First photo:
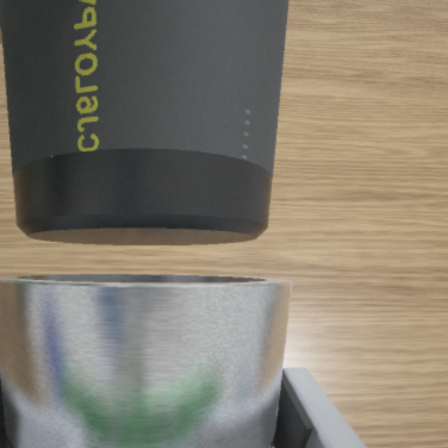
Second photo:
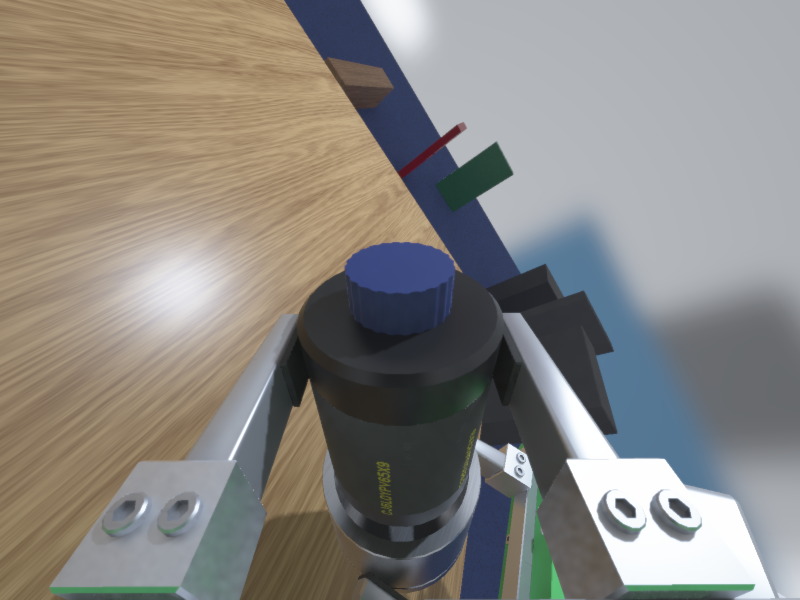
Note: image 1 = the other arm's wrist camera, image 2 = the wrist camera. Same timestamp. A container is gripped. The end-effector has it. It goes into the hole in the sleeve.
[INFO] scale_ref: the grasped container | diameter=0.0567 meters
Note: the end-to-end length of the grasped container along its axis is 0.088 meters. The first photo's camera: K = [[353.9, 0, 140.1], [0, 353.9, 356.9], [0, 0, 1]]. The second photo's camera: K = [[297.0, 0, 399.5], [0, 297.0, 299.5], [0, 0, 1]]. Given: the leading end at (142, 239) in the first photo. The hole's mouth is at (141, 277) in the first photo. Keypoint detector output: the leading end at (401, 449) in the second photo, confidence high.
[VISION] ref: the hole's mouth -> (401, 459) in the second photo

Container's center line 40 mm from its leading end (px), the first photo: (143, 40)
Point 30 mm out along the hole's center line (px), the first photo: (143, 140)
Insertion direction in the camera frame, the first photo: [-0.01, 0.97, 0.25]
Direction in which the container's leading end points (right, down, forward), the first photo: [-0.01, 0.97, 0.25]
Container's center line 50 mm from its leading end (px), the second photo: (400, 366)
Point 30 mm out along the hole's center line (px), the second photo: (401, 418)
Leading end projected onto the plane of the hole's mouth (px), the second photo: (401, 460)
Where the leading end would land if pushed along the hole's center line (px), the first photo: (141, 277)
